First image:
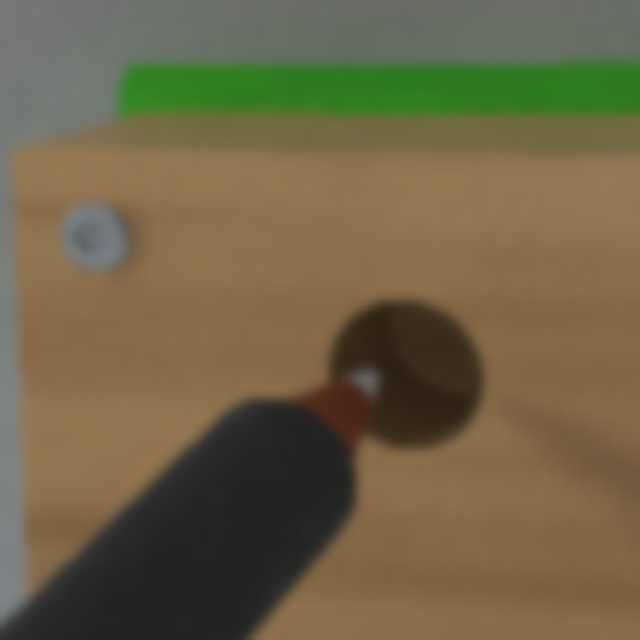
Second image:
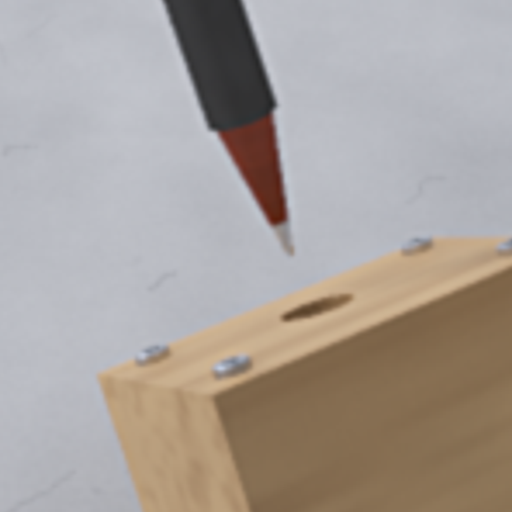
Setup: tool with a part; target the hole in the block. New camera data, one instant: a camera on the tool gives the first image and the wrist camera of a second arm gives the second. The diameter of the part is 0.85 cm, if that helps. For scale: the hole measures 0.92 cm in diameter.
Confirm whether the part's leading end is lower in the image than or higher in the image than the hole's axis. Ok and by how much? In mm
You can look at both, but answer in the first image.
higher, 0.8 mm
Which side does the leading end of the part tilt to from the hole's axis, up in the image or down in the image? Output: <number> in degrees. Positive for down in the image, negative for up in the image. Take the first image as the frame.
-8
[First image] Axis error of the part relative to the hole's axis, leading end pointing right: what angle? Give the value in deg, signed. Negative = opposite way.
+6
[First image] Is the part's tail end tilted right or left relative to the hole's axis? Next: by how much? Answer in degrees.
left, 6°
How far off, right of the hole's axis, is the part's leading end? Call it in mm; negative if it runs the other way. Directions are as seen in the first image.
-1.0
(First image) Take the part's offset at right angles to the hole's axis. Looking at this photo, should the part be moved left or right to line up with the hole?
It should be moved right.
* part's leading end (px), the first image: (369, 378)
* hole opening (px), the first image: (405, 374)
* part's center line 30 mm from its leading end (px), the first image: (206, 551)
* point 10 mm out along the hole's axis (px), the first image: (377, 400)
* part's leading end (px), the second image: (290, 255)
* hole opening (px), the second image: (317, 307)
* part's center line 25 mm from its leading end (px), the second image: (222, 57)
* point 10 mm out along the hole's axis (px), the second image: (292, 227)
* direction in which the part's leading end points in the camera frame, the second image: [0.31, 0.88, 0.37]
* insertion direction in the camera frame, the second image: [0.29, 0.93, 0.20]
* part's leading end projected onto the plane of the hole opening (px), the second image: (307, 310)
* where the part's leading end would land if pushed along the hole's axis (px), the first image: (389, 361)
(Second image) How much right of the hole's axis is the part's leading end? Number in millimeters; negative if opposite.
-1.2
